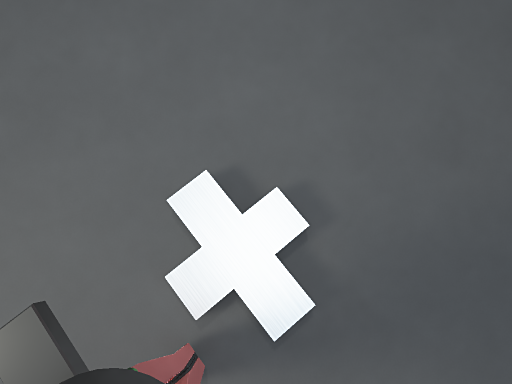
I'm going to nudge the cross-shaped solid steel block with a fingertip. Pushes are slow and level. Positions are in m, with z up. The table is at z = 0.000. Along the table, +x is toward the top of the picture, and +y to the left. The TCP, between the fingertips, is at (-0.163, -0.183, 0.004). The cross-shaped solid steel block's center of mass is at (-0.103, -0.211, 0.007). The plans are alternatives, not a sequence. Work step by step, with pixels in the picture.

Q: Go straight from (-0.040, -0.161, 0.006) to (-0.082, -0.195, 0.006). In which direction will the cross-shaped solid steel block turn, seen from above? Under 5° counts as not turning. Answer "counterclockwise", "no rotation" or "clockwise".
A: Center of mass: (238, 250)
Path: (159, 149) to (211, 215)
The line of the push goes through the center of mass.
That leaves almost no lever to turn it.
Answer: no rotation

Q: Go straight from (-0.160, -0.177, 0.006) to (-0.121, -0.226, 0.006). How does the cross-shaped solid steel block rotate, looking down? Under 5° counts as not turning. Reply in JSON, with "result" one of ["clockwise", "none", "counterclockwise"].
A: Center of mass: (238, 250)
Path: (174, 358) to (263, 282)
Looking along the push, its line passes 0.023 m right of the center of mass.
Pushing on the right turns it counterclockwise.
Answer: {"result": "counterclockwise"}
